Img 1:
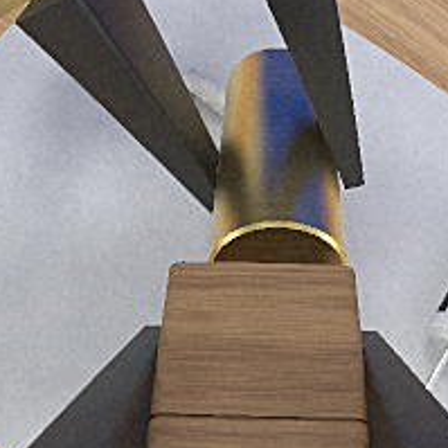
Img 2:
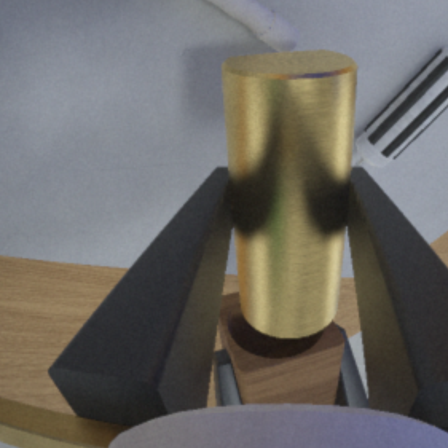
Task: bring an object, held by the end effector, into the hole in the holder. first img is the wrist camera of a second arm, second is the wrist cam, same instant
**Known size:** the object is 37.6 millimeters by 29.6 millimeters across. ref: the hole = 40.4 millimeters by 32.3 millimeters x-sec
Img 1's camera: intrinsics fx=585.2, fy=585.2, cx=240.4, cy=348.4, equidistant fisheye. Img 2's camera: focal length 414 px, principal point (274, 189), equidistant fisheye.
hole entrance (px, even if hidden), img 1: (261, 317)
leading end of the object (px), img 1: (277, 274)
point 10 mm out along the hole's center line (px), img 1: (261, 287)
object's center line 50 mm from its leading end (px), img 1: (277, 157)
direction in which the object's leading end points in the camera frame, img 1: [-0.04, 0.84, -0.54]
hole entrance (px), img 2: (276, 319)
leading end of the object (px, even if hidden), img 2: (289, 302)
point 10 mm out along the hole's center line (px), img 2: (276, 302)
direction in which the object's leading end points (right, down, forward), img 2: [0.02, 0.87, 0.50]
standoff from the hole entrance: 12.0 mm
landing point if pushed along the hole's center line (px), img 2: (289, 323)
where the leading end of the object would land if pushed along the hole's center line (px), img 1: (277, 309)
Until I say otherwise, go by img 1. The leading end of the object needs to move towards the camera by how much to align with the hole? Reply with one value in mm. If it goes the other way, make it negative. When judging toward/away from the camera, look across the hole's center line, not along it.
-3.5
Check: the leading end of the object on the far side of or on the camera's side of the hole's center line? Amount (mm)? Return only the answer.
camera's side, 3.5 mm
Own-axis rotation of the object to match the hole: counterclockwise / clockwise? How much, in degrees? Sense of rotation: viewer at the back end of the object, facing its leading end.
counterclockwise, 1°
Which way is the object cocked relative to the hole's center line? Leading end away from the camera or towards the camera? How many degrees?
0°
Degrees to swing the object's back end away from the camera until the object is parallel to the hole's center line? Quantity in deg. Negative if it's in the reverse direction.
0
